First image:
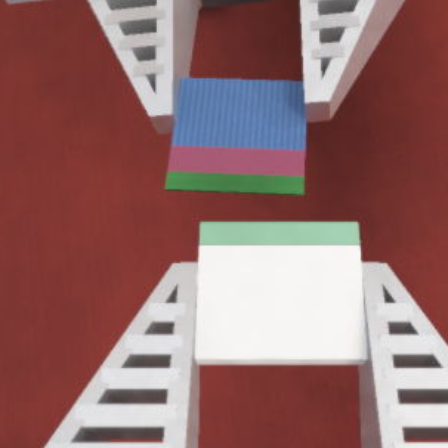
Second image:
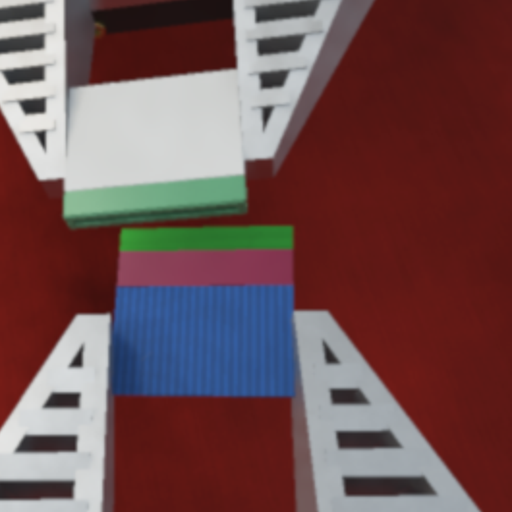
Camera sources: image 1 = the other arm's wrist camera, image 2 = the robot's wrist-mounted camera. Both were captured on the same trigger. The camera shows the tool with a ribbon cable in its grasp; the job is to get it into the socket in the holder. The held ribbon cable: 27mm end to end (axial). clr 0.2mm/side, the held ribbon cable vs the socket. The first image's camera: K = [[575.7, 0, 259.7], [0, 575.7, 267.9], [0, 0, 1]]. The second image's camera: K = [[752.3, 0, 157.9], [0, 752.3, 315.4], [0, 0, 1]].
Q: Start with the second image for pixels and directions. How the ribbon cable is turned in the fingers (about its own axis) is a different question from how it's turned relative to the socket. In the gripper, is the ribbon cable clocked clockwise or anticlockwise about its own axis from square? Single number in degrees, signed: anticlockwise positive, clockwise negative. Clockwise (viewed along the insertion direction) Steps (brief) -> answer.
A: Across its leading end, its midline runs from [125, 230] to [288, 226]
Square in the fingers, that would run from [123, 225] to [288, 231]
So it's rolled about 6° anticlockwise
=> 6
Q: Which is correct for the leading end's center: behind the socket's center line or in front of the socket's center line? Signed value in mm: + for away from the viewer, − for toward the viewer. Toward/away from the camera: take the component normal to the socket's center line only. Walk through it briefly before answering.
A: The second image: leading end at [205, 228], socket at [154, 216]
The first image: leading end at [234, 192], socket at [278, 225]
Let g be the gap along the axis, d the offset away from the second image's camera, and s the offset to the right in the second image
s ≈ 8.2 mm
In the second image it looks 1.9 mm out along the axis: 0.86 g + 0.51 d - 0.02 s = 1.9
In the first image it looks 6.5 mm out along the axis: 0.89 g - 0.45 d - 0.04 s = 6.5
Solving: g = 5.2 mm, d = -4.8 mm
=> -4.8
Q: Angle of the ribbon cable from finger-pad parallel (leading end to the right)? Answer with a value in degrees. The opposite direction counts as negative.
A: 3
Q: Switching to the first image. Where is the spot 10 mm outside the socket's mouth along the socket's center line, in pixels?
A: [278, 181]
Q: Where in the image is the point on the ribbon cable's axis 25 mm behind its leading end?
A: [243, 88]
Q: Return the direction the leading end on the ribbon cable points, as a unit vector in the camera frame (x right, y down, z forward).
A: [-0.06, 0.92, -0.39]
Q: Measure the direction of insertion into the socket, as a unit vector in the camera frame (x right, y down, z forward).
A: [0.00, 0.92, -0.38]
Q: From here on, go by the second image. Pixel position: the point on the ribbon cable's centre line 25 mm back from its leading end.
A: [200, 380]
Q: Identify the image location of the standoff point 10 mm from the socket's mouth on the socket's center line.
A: [155, 270]
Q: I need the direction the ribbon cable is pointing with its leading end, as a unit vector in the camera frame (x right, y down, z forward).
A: [0.05, -0.93, 0.38]
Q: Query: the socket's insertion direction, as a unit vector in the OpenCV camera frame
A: [-0.01, -0.92, 0.39]
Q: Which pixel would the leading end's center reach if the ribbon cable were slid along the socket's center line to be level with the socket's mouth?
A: [204, 199]
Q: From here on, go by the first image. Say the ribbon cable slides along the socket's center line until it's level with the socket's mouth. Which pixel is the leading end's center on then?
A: [233, 216]
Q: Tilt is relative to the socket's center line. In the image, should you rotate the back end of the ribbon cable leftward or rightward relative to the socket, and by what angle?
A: Leftward, 3°
